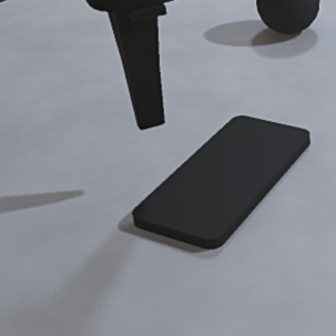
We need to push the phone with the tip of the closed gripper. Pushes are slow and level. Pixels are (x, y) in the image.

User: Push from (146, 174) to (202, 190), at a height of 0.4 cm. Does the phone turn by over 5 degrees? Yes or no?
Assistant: Yes
